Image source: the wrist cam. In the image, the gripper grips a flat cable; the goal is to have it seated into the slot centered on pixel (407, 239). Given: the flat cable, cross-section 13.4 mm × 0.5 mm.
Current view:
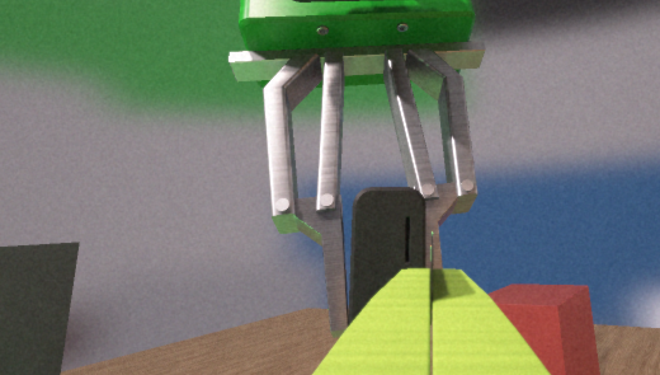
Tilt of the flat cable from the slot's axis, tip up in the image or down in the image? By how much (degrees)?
0.4 deg up

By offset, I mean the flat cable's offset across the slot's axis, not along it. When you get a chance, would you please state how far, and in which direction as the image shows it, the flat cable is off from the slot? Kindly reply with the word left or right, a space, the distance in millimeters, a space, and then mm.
right 7 mm

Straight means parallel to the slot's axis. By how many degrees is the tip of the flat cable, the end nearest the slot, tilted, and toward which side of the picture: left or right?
7.5° to the right

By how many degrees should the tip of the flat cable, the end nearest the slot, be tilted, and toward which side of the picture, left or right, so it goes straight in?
7.5° to the left

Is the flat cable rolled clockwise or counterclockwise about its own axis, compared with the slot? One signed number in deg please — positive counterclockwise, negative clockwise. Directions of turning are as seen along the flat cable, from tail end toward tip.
-1.5

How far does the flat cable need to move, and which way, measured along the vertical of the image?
4 mm toward the top

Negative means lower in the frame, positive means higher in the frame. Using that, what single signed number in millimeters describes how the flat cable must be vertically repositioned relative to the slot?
+4 mm

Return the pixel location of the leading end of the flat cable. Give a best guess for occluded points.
(431, 252)

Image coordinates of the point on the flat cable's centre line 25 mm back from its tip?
(431, 265)

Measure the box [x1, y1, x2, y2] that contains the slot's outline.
[405, 217, 409, 262]

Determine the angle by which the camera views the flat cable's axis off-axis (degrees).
7.3

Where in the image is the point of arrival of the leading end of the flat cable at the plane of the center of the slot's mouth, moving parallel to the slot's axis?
(429, 250)
